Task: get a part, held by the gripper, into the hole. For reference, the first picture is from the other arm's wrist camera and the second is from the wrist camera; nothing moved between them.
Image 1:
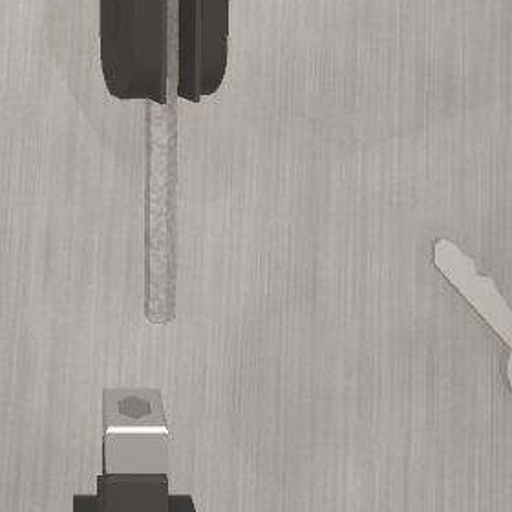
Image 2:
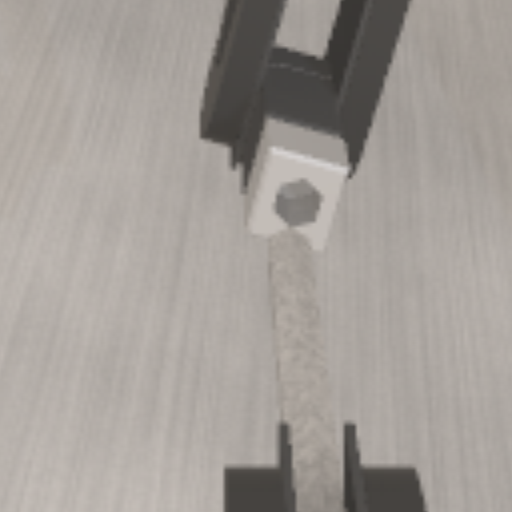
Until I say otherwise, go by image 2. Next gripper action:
Roll the part 13 degrees clockwise, as seen from its back end. Shift the part 1.3 mm right and 4.3 mm away from the camera. Then guide it straight in.
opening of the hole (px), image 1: (134, 406)
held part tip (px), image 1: (159, 317)
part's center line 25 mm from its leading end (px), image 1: (161, 120)
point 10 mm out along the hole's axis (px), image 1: (134, 333)
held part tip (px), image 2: (288, 248)
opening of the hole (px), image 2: (297, 203)
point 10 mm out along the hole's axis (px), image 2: (305, 267)
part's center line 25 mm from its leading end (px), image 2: (311, 472)
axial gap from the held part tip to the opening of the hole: 14.0 mm
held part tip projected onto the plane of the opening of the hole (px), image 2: (279, 159)
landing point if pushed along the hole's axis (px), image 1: (158, 424)
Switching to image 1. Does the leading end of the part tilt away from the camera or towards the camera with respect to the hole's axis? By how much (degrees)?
0 degrees
